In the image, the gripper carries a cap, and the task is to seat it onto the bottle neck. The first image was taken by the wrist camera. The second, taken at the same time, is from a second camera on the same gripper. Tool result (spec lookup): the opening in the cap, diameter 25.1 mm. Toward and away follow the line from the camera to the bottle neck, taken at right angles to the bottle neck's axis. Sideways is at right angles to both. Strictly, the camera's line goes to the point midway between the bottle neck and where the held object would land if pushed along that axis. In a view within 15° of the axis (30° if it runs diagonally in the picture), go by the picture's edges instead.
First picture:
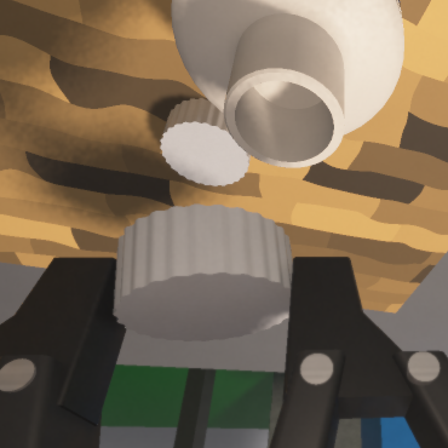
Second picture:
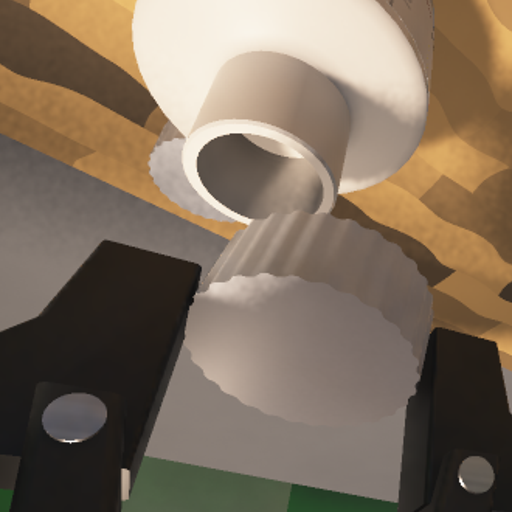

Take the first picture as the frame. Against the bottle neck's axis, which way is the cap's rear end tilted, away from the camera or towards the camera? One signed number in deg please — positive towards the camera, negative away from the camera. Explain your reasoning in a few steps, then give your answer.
Leading end at [210, 251]
10 mm back along its center line: [212, 301]
If it were straight, that would be at [200, 299]
The difference has a component of 1.7 px away from the camera
At about 2.72 px/mm, that's 1.7 / 2.72 = 0.6 mm
Its rear end leans asin(0.6 / 10) = 3° that way, so its leading end points towards the camera
=> -3

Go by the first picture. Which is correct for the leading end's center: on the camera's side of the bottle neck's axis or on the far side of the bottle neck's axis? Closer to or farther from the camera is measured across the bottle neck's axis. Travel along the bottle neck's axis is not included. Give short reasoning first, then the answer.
The first picture: leading end at [210, 251], bottle neck at [285, 125]
The second picture: leading end at [331, 297], bottle neck at [262, 182]
Let g be the gap along the axis, d the offset away from the first picture's camera, and s the offset to the right in the first picture
s ≈ -10.1 mm
In the first picture it looks 24.2 mm out along the axis: 0.63 g + 0.77 d + 0.07 s = 24.2
In the second picture it looks 12.1 mm out along the axis: 0.71 g - 0.68 d - 0.17 s = 12.1
Solving: g = 25.6 mm, d = 11.4 mm
=> far side

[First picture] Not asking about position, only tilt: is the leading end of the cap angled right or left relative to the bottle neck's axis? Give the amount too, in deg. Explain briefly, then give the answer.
Leading end at [210, 251]
10 mm back along its center line: [212, 301]
If it were straight, that would be at [200, 299]
The difference has a component of 11.4 px right
At about 6.17 px/mm, that's 11.4 / 6.17 = 1.8 mm
Its rear end leans asin(1.8 / 10) = 10° that way, so its leading end points left
=> left, 10°

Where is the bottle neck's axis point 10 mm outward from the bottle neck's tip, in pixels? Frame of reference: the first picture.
[281, 160]

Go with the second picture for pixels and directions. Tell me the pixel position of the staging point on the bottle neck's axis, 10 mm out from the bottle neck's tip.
[248, 225]

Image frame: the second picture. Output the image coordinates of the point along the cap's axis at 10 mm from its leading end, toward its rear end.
[309, 349]

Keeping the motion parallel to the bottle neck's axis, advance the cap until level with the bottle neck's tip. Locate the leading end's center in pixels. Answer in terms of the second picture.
[353, 176]

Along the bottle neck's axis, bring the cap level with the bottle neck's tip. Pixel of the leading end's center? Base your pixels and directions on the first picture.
[229, 155]
